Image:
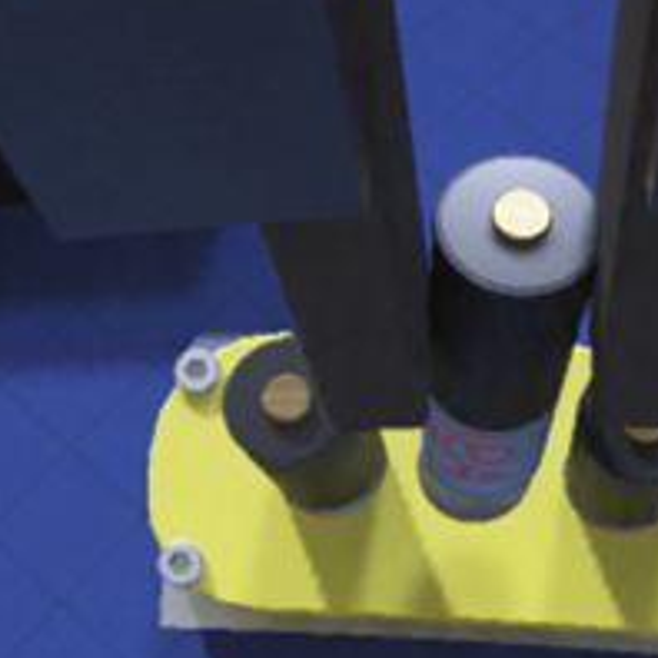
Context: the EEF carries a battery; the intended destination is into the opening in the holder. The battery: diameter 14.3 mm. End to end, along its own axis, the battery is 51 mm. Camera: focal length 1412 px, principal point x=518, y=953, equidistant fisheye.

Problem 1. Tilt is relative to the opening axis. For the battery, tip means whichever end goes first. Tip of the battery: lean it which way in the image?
Right
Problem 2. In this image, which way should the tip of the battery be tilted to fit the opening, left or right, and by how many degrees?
Right, 4.8 degrees
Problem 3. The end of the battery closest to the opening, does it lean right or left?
It leans left.
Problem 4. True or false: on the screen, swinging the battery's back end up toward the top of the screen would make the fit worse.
True
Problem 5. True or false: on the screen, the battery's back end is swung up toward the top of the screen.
True
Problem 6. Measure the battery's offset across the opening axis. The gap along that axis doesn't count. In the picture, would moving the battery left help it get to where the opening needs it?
Yes
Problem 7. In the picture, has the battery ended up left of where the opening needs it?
No
